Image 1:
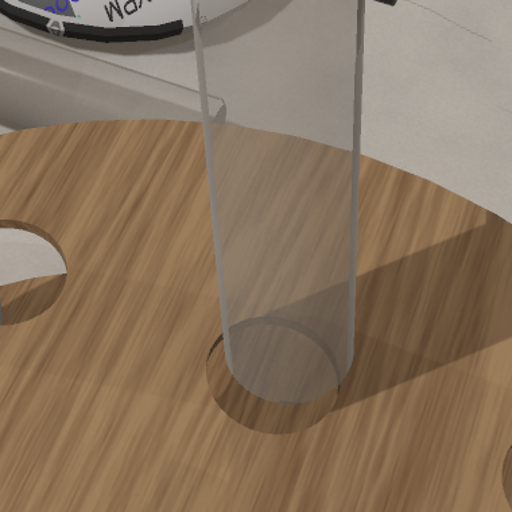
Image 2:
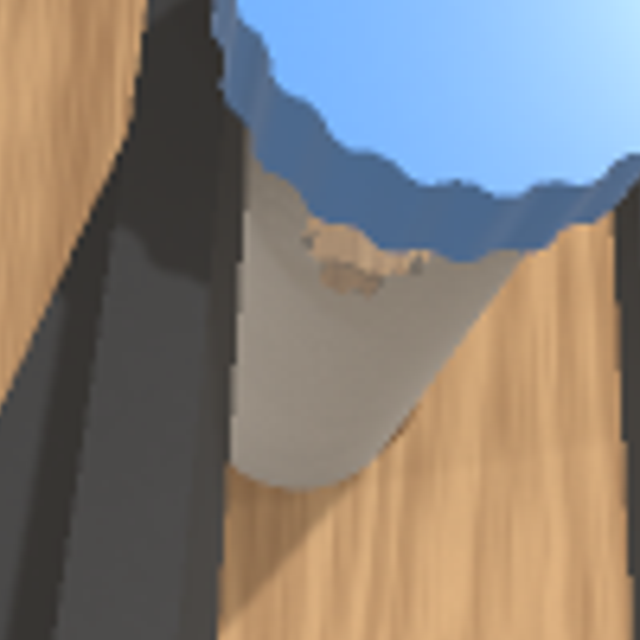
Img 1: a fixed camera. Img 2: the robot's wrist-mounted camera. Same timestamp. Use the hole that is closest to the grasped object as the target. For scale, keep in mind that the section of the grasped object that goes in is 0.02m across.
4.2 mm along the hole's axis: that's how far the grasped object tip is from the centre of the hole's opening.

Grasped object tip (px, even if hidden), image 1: (288,351)
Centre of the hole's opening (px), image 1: (273,373)
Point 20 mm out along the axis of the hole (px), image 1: (288,304)
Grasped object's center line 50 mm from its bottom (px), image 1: (281,138)
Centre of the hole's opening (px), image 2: (315,366)
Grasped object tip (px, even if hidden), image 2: (299,383)
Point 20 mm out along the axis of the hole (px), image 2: (304,324)
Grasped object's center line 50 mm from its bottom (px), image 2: (356,250)
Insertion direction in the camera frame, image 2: [-0.01, 0.35, 0.94]
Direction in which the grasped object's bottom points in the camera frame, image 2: [-0.15, 0.36, 0.92]
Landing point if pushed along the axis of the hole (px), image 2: (301,390)
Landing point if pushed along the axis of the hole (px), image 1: (285,364)
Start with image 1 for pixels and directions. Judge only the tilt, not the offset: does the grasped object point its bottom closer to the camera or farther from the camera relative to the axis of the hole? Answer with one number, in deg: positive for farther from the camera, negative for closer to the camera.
0
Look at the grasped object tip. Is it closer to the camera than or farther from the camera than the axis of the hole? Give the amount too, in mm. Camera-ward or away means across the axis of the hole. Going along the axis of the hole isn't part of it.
Farther, 2 mm
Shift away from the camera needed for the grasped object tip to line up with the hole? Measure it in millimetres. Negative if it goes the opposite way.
-2
